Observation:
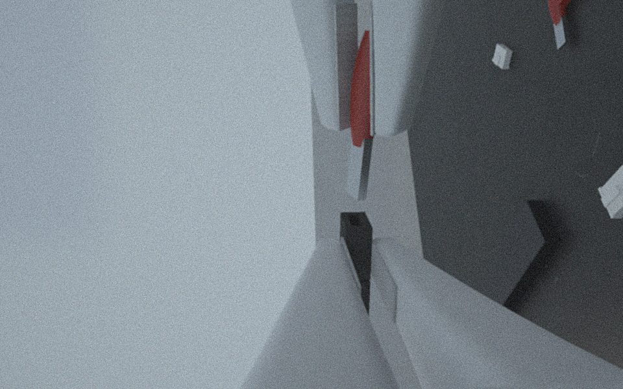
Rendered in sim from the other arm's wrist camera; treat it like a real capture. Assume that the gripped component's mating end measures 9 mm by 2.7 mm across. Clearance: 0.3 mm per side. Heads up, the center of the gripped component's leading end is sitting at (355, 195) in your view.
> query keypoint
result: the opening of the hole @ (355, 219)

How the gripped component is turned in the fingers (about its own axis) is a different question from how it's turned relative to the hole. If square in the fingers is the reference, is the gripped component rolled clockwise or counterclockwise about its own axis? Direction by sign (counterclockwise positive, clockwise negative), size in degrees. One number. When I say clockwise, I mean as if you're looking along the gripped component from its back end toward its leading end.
-30

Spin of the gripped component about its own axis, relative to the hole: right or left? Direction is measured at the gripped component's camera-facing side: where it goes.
right

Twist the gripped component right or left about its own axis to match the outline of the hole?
left

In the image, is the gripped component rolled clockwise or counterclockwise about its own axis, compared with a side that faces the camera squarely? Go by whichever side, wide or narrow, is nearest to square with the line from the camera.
counterclockwise

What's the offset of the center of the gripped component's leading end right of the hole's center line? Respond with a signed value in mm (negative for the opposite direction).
-0.3

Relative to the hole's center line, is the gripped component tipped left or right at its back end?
right

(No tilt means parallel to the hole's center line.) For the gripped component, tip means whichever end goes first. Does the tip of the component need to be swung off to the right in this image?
Yes.

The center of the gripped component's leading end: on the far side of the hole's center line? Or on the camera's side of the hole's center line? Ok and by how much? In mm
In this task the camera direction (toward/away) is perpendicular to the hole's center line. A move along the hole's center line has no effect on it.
far side, 2.7 mm

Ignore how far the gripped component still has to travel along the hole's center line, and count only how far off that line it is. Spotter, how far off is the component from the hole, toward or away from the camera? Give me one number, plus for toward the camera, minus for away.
-2.7 mm
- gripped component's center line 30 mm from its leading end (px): (366, 96)
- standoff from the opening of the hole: 6.7 mm
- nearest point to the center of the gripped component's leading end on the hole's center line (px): (356, 198)
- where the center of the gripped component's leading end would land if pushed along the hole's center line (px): (355, 216)
